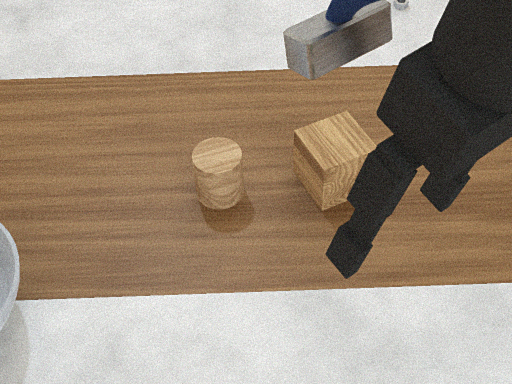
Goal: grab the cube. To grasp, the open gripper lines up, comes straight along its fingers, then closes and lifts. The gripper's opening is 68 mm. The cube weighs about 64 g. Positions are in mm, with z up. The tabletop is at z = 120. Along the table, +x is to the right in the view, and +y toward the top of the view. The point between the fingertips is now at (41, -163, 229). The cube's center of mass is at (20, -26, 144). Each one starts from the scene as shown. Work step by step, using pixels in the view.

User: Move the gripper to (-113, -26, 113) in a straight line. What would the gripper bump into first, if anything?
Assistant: Path of the gripper's tip: (389, 229) to (170, 189)
Height above the table: 109 mm to -7 mm
After 176 mm, a finger hits the cylinder at (242, 166).
Answer: The cylinder

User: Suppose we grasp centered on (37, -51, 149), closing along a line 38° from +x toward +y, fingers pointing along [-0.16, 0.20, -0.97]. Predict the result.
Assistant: Open fingertips: (324, 201) and (389, 158)
Their height above the table: 29 mm
Way in: clear.
The fingers overlap it by 18 mm from their tips.
They meet a corner or a slope.
That's too steep for friction to hold.
Answer: It slips out as the fingers close.

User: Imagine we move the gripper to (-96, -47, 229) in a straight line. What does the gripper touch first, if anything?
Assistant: Path of the gripper's tip: (389, 229) to (174, 101)
Height above the table: 109 mm to 109 mm
Nothing is in the way.
Answer: Nothing
